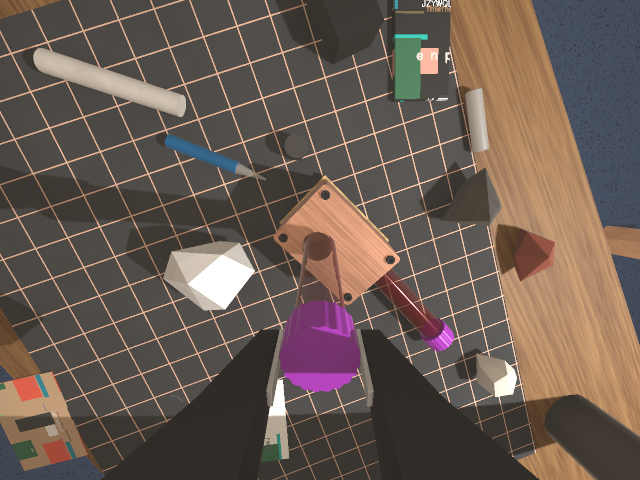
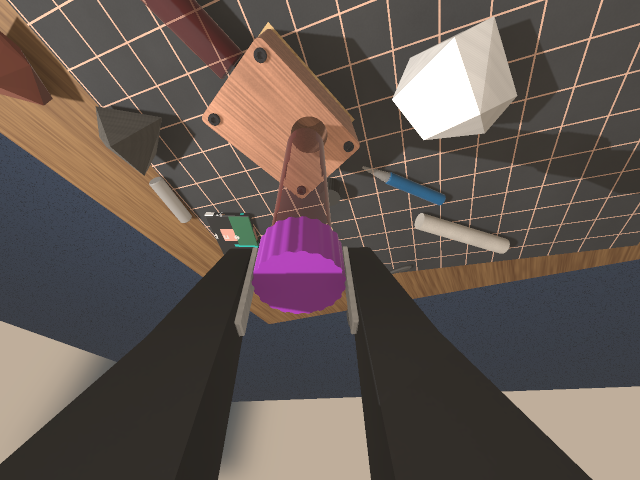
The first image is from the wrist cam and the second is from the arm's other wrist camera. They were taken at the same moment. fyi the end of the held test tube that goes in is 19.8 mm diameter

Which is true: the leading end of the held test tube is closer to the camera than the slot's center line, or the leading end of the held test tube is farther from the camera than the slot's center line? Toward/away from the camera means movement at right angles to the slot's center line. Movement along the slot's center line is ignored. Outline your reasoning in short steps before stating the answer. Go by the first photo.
The first photo: tip at (320, 247), slot at (317, 246)
The second photo: tip at (305, 146), slot at (309, 135)
Let g be the gap along the axis, d the offset away from the first photo's camera, and s the offset to the right in the first photo
s ≈ 2.0 mm
In the first photo it looks 0.1 mm out along the axis: 0.31 g + 0.95 d - 0.02 s = 0.1
In the second photo it looks 5.3 mm out along the axis: 0.36 g - 0.93 d - 0.05 s = 5.3
Solving: g = 8.3 mm, d = -2.6 mm
Final answer: Closer
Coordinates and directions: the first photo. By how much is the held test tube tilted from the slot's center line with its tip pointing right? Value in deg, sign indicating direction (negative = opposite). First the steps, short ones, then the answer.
Tip at (320, 247)
50 mm back along its center line: (320, 283)
If it were straight, that would be at (318, 280)
The difference has a component of 1.5 px right
At about 2.13 px/mm, that's 1.5 / 2.13 = 0.7 mm
Its rear end leans asin(0.7 / 50) = 1° that way, so its tip points left
Final answer: -1
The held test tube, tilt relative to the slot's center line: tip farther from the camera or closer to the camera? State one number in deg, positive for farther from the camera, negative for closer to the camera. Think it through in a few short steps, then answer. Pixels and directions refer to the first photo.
If it were straight, the held test tube would be seen about 18° from end-on
It's seen about 20° from end-on
Its rear end leans 20 - 18 = 2° farther from the camera, so its tip points closer to the camera
Final answer: -2
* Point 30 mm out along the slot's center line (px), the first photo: (315, 262)
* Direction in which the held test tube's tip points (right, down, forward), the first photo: [0.00, -0.32, 0.95]
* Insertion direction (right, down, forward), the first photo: [0.01, -0.29, 0.96]
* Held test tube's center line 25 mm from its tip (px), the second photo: (304, 165)
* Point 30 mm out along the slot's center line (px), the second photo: (309, 159)
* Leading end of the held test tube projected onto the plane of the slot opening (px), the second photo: (305, 140)
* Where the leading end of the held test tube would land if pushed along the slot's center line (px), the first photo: (320, 243)
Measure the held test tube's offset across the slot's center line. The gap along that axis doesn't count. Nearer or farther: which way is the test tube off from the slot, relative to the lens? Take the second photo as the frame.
Farther
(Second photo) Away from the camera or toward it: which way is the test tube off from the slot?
away
